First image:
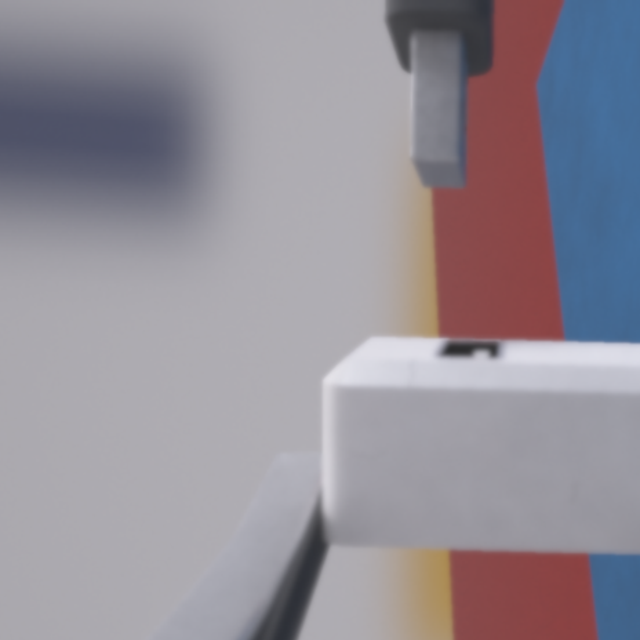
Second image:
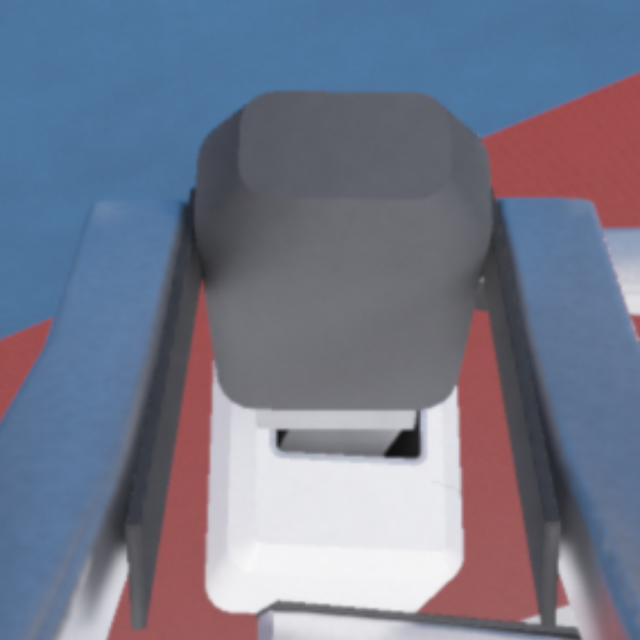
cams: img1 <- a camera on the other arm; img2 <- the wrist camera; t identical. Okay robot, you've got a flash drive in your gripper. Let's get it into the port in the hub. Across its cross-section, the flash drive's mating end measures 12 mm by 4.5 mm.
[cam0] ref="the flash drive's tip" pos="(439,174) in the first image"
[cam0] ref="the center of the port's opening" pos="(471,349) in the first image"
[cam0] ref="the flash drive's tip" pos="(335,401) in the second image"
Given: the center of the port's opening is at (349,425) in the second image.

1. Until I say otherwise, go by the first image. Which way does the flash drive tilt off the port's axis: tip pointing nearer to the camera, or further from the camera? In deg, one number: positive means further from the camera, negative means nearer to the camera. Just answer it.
-10
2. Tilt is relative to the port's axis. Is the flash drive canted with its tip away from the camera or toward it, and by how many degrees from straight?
Tip toward the camera, 10°
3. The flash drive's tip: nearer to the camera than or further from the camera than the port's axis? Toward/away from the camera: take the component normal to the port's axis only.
Further
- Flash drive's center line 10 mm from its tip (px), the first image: (441,71)
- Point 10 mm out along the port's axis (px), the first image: (473,242)
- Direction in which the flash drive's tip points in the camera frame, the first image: [-0.02, 1.00, -0.03]
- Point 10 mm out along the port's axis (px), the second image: (373,387)
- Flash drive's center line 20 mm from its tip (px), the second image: (339,305)
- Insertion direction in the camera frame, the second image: [-0.20, 0.49, 0.85]
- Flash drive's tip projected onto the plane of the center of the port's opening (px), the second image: (298,463)
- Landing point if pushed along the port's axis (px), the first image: (437,342)
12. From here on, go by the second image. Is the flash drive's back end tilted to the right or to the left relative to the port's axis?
Left
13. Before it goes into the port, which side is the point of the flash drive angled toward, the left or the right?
It's angled toward the right.
